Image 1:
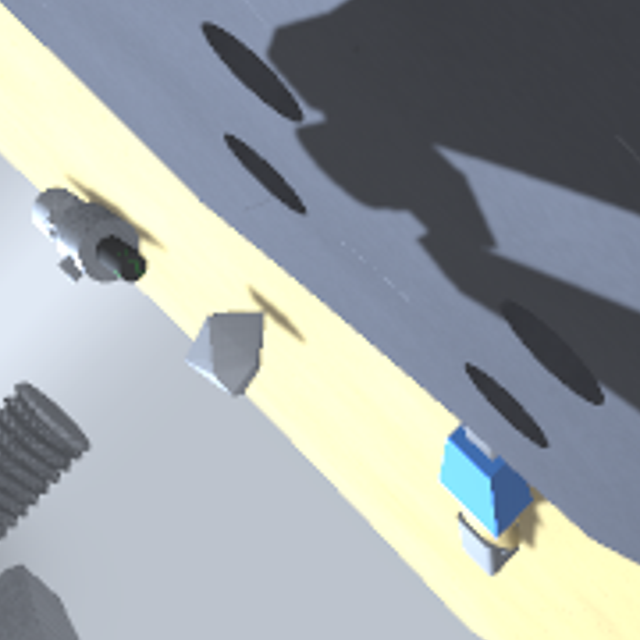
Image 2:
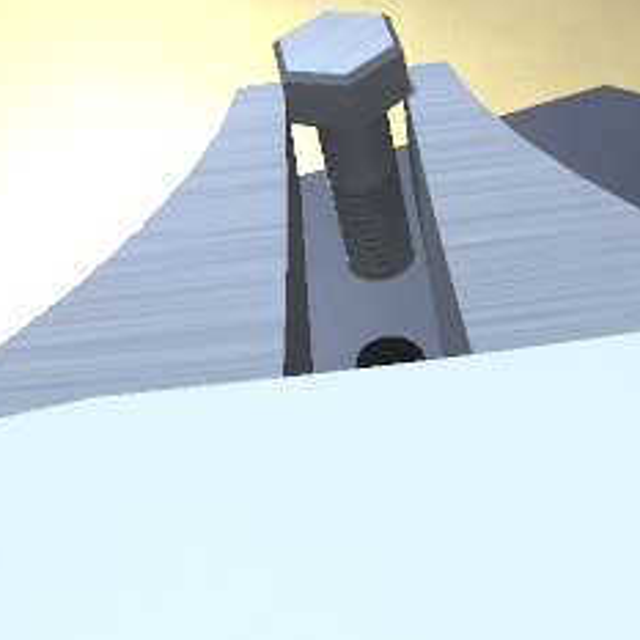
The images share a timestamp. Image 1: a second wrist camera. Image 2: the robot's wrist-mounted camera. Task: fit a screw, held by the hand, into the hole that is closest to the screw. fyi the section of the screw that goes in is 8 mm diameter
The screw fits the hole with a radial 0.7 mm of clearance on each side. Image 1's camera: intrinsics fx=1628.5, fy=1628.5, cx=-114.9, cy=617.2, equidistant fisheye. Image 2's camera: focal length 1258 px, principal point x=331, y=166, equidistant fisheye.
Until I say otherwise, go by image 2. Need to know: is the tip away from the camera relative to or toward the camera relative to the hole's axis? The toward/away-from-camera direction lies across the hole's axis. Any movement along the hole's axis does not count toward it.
Toward
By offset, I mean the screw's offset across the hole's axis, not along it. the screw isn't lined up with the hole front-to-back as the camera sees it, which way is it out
forward, toward the camera
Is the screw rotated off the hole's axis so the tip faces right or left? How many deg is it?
Right, 4 degrees
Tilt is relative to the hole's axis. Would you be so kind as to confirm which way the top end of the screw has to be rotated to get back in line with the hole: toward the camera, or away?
Toward
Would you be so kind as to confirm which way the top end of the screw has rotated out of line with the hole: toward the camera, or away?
Away
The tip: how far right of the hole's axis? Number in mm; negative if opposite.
+0.2
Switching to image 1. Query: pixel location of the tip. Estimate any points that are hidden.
x=56, y=413
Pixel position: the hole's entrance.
x=265, y=174
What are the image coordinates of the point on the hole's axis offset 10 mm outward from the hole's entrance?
x=180, y=259
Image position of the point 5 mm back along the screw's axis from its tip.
x=14, y=458
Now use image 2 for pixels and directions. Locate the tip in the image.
x=381, y=259
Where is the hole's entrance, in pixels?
x=390, y=363
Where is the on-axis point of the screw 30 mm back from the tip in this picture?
x=335, y=42
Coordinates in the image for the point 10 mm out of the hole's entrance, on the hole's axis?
x=385, y=317
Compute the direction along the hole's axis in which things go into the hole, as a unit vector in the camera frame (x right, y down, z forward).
[0.10, 0.71, 0.70]
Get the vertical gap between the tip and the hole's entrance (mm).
26.1 mm
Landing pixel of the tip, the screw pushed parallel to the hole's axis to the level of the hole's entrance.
x=395, y=389
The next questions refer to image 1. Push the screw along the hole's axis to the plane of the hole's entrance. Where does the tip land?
x=285, y=182
